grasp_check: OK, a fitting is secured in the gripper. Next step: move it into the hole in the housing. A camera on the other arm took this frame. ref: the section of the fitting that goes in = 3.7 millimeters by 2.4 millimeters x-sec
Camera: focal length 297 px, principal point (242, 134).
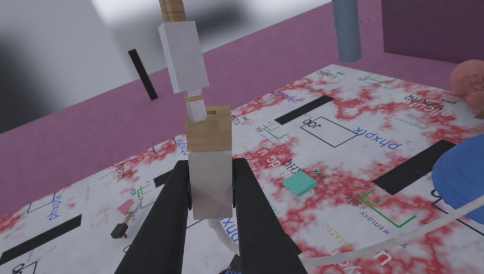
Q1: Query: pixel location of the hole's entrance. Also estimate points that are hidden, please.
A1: (208, 112)
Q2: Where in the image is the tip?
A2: (199, 121)
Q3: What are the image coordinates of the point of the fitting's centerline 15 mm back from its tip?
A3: (184, 59)
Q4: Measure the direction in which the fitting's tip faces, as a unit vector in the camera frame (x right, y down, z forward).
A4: [0.21, 0.97, 0.15]
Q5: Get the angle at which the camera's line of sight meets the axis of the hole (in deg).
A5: 67
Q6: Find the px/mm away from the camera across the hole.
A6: 1.4
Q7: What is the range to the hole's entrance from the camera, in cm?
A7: 8.1 cm
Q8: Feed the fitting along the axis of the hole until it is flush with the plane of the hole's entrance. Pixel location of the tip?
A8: (199, 123)
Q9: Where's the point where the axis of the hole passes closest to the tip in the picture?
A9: (208, 109)
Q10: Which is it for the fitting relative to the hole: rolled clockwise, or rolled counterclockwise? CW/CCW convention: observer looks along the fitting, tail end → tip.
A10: counterclockwise
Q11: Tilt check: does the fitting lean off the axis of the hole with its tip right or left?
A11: right
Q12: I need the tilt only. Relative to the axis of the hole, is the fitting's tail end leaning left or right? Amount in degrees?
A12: 10° left
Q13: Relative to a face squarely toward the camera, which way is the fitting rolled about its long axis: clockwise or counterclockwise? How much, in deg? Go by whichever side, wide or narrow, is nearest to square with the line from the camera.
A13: Can't tell exactly from this view: probably between 1° clockwise and 30° counterclockwise. I'd look again from closer, or from another side.
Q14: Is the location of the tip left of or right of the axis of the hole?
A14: left
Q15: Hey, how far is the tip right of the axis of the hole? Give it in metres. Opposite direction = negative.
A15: -0.003
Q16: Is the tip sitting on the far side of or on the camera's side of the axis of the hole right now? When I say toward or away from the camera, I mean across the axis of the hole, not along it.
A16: camera's side
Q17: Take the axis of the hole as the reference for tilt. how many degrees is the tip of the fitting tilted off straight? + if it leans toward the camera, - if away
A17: +20°
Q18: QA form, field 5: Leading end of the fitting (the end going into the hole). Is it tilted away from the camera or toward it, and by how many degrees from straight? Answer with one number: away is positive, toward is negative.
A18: -20°
